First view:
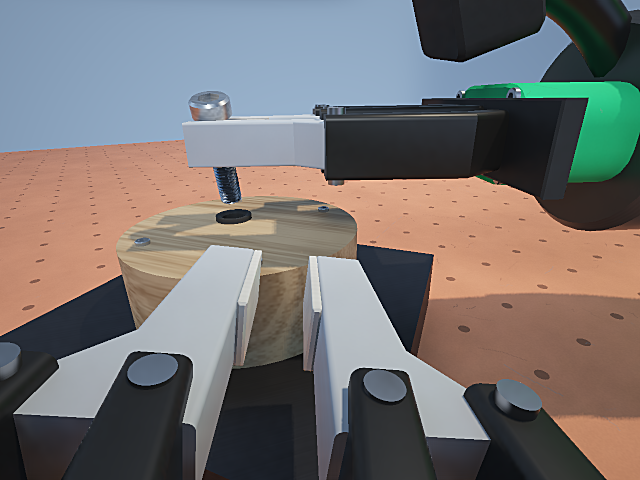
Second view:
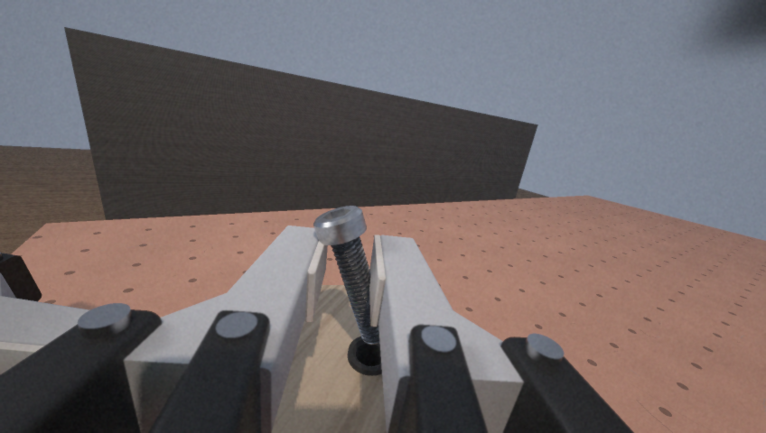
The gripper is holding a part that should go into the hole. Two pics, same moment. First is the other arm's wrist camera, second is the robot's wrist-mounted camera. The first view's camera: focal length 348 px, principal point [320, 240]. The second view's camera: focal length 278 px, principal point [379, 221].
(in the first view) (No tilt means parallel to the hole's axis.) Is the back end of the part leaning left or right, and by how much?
Left, 5°

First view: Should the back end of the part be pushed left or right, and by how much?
Right, 5°

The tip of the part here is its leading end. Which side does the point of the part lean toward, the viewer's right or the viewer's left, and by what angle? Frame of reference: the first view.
The viewer's right, 5°

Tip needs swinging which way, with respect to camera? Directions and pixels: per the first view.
Toward the camera.

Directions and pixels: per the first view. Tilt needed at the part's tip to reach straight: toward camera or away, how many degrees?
Toward, 21°

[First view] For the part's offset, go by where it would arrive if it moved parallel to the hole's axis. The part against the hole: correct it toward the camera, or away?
toward the camera

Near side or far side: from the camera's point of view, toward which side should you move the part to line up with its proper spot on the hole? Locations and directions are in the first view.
Near side
